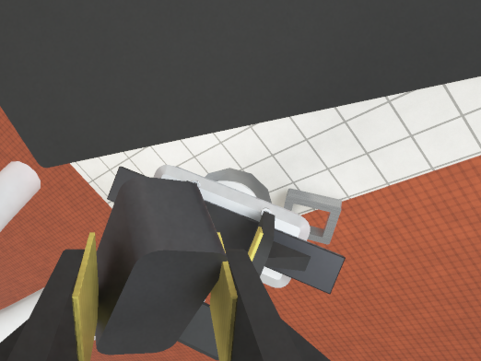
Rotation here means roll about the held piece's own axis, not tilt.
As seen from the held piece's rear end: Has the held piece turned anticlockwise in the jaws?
no

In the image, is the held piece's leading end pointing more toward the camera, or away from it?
away

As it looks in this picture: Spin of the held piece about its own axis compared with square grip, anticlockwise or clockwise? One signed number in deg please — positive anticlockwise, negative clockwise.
-19
